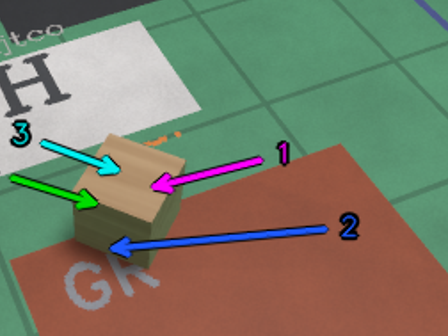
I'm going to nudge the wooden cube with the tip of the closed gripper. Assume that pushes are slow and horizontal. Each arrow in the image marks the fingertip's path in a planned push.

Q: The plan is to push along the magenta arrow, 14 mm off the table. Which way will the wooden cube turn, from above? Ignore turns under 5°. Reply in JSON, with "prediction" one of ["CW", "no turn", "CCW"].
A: {"prediction": "no turn"}
